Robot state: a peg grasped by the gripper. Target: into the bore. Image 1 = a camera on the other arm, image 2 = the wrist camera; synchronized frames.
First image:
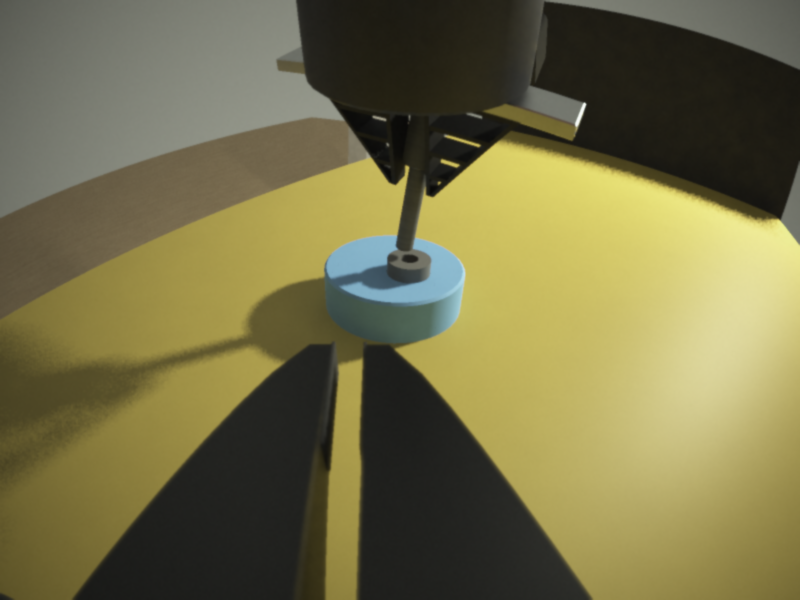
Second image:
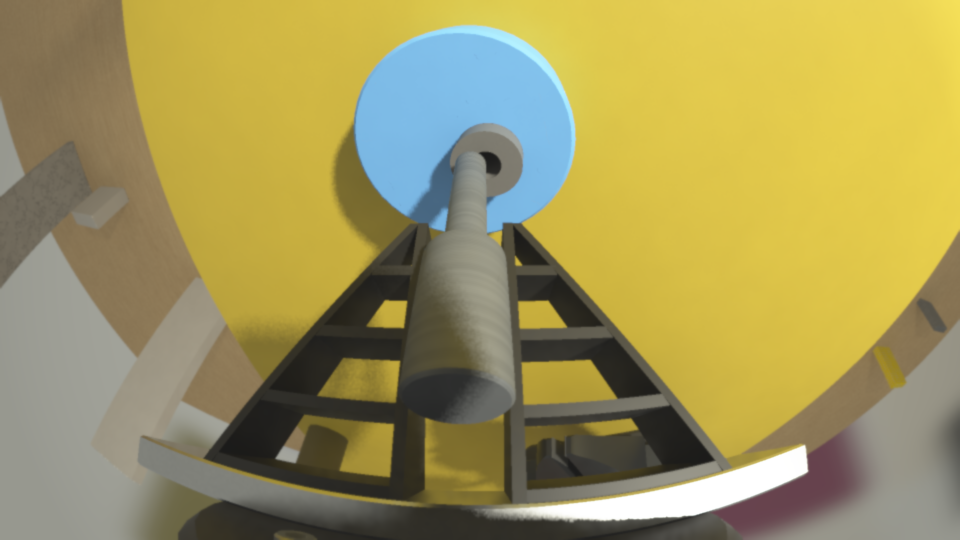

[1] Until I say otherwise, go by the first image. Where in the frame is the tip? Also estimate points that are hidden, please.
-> x=404, y=247

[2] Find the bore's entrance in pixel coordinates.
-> x=409, y=258

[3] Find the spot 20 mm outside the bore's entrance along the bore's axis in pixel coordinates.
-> x=412, y=219

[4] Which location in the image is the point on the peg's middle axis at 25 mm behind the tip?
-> x=412, y=200

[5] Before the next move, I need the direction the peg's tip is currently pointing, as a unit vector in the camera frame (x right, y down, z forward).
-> [-0.15, 0.79, 0.59]

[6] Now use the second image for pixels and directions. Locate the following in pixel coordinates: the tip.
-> x=470, y=164

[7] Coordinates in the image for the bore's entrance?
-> x=486, y=165

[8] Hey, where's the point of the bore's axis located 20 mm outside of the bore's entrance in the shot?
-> x=477, y=199

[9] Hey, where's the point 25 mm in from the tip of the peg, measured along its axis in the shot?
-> x=467, y=212

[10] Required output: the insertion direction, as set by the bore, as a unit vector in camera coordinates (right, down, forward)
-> [0.12, -0.66, 0.74]

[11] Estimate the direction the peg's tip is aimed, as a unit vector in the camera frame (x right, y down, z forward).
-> [0.00, -0.66, 0.75]

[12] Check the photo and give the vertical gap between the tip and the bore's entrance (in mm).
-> 4.0

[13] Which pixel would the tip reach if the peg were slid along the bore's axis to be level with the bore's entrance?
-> x=472, y=158

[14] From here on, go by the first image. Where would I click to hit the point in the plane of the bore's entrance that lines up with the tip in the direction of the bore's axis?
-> x=403, y=254

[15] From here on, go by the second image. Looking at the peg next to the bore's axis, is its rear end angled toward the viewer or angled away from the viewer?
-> toward

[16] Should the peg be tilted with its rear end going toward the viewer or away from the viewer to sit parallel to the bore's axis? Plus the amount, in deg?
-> 2° away

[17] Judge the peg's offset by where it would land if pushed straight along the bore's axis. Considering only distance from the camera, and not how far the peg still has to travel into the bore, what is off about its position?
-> It is too close to the camera

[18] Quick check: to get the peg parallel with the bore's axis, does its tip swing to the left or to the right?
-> right

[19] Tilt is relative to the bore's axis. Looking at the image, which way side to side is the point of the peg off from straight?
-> Left
